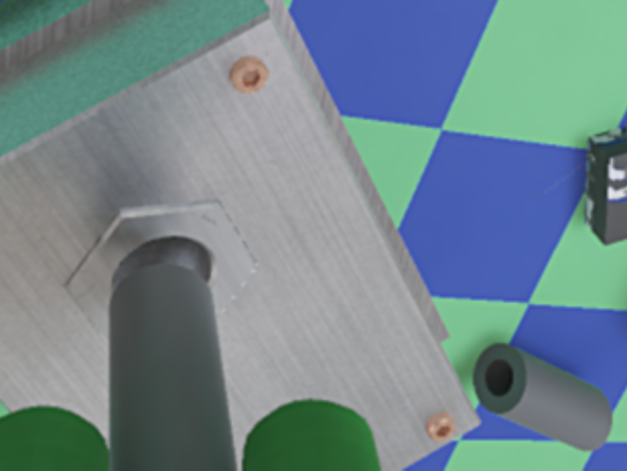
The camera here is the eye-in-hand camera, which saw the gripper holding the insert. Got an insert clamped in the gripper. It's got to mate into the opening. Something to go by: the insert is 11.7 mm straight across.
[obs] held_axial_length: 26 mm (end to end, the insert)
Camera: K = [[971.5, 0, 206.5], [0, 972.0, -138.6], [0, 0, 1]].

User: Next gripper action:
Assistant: Tilt the insert's tail end 8° right and 6° away from the camera, pivoting on its tip. Shift the insert 1.2 mm right and 3.7 mm away from the camera. Then slide it straight in.
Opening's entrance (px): (164, 279)
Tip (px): (161, 307)
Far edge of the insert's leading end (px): (171, 348)
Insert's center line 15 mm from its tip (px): (169, 423)
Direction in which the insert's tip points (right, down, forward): [-0.10, -0.30, 0.95]
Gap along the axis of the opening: 7.3 mm
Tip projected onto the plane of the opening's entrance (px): (148, 259)
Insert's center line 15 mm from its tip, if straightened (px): (192, 427)
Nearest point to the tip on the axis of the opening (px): (178, 327)
